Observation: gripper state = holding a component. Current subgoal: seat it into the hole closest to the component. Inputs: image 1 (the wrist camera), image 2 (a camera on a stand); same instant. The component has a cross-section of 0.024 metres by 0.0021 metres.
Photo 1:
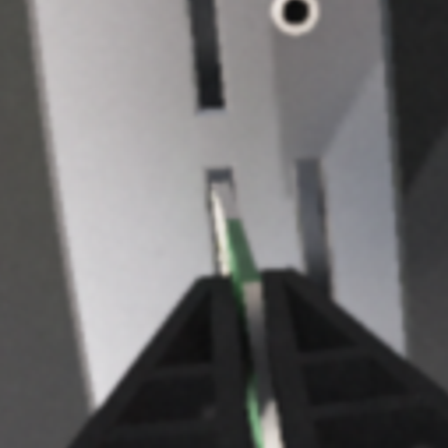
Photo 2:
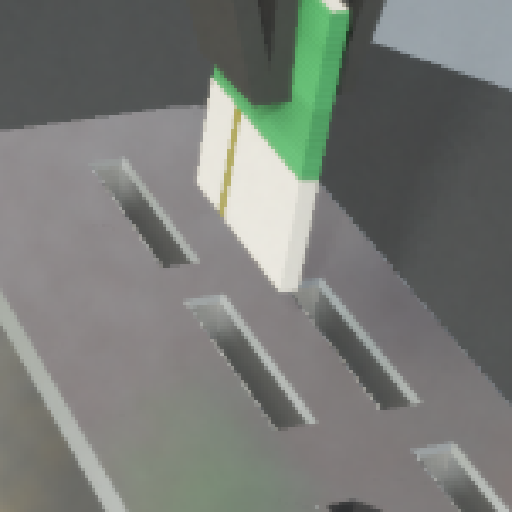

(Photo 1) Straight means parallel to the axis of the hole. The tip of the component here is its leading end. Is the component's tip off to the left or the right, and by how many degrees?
The left, 4.4°
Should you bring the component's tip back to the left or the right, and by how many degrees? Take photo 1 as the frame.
The right, 4.4°
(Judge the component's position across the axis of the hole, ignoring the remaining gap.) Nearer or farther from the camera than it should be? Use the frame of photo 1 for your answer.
nearer
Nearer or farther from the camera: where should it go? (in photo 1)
farther
